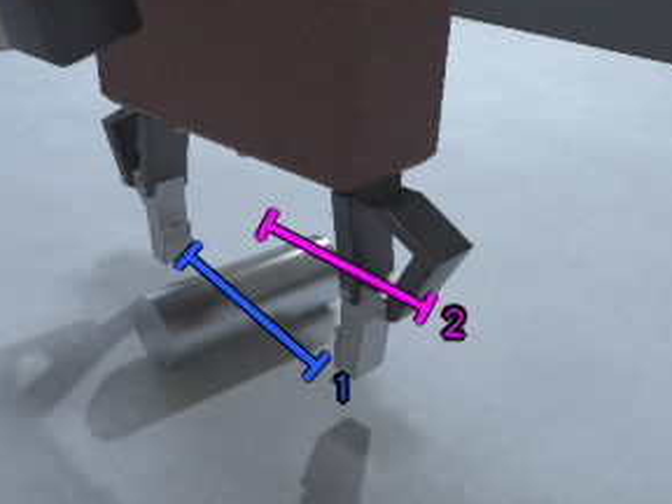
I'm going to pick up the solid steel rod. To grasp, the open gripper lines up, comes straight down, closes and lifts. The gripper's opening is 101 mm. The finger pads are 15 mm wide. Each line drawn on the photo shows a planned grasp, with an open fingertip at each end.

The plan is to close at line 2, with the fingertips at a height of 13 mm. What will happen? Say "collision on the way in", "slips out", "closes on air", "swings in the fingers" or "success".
closes on air
